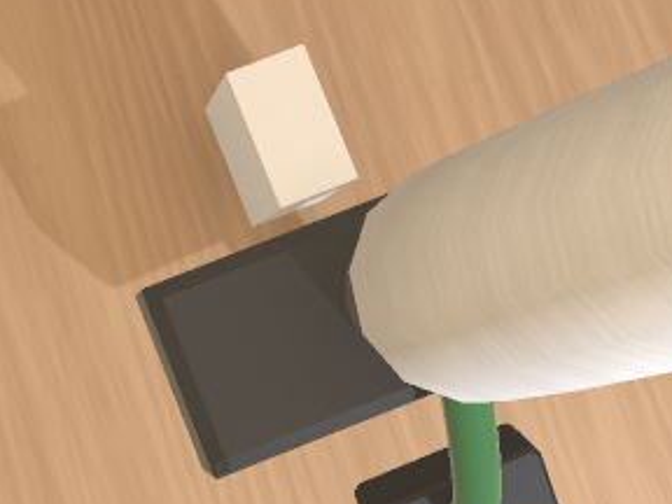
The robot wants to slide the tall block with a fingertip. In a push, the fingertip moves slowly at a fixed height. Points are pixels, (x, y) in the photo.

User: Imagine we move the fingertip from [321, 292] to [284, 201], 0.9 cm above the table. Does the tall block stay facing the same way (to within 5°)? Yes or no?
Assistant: Yes
